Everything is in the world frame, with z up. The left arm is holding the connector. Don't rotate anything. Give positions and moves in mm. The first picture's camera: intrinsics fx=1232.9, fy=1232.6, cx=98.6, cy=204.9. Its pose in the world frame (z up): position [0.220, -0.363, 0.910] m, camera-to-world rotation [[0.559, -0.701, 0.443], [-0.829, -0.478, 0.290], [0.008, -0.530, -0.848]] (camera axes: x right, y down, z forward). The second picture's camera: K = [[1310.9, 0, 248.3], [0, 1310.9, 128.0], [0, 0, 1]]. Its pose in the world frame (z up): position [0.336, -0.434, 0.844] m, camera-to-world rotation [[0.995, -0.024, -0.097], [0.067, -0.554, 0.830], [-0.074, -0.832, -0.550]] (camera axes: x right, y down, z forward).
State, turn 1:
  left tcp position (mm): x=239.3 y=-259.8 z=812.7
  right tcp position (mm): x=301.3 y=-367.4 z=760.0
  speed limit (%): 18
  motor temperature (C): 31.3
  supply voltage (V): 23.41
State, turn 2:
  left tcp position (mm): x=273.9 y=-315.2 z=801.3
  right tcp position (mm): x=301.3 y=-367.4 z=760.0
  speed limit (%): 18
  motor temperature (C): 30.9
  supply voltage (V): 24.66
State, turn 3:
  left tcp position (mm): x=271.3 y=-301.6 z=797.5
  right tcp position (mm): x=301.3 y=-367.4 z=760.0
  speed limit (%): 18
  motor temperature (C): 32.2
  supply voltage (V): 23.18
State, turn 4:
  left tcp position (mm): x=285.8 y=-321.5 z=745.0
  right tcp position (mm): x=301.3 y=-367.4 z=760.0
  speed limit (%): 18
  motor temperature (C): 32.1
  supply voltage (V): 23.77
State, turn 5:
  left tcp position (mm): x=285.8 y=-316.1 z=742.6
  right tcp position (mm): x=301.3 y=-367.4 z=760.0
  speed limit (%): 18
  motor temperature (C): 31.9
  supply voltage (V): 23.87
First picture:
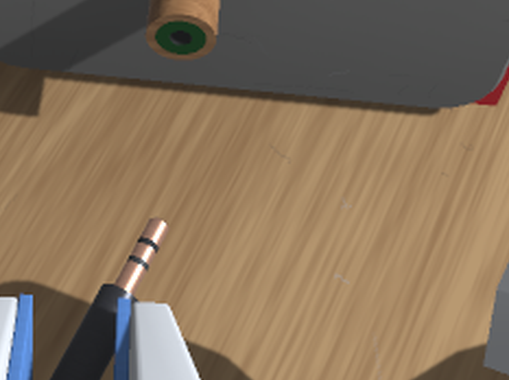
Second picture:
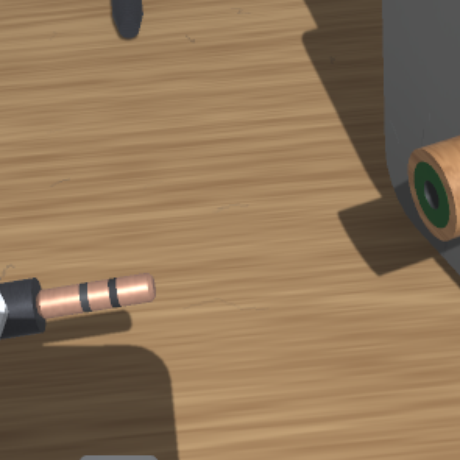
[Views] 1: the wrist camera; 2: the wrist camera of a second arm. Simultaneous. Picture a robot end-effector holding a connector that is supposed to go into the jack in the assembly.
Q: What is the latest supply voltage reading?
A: 23.87 V
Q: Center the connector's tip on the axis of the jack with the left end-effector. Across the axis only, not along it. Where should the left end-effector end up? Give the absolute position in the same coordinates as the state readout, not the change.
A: x=285.8 y=-316.2 z=742.6
